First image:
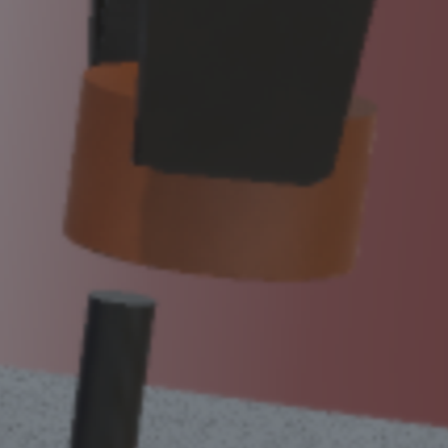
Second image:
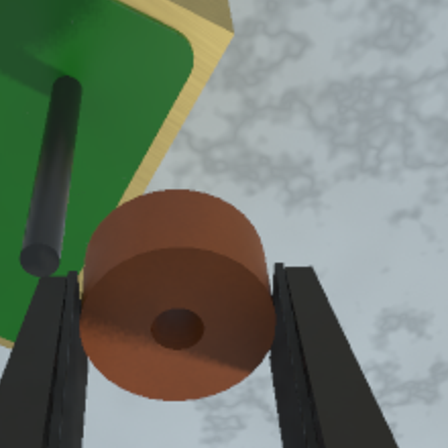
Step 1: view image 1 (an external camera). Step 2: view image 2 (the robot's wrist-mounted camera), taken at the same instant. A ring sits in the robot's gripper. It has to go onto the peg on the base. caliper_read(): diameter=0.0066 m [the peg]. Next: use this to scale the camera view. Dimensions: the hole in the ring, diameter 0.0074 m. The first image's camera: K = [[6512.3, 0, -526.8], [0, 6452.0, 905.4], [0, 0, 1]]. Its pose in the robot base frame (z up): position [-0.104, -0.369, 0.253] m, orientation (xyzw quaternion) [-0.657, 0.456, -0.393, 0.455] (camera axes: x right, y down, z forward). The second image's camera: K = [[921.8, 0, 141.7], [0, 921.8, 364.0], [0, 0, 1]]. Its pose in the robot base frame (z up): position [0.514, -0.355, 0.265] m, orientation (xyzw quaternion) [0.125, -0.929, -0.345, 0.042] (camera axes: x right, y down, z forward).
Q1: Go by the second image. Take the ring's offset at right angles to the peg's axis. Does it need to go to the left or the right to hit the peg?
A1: left
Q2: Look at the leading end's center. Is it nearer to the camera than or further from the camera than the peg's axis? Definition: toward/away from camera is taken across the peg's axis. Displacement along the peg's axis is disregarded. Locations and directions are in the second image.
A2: Nearer
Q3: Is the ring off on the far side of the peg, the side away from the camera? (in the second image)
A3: No
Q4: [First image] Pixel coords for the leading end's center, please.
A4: (208, 250)
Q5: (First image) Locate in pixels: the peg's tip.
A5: (122, 297)
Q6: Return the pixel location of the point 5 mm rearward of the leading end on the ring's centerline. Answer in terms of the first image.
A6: (215, 197)
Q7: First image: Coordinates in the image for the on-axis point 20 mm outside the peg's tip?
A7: (149, 92)
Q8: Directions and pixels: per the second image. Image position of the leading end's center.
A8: (174, 267)
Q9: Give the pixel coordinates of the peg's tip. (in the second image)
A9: (39, 260)
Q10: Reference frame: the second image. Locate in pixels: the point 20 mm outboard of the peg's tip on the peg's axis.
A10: (27, 338)
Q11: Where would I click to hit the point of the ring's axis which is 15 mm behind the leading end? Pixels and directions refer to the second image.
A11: (177, 329)
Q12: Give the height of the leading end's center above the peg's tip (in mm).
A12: 9 mm
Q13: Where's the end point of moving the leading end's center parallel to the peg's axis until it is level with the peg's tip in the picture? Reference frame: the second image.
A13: (173, 234)
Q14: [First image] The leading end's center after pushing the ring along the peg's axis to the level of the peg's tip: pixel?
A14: (195, 346)
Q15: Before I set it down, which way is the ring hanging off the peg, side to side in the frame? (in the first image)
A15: Right
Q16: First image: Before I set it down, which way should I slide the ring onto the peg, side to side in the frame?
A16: Left
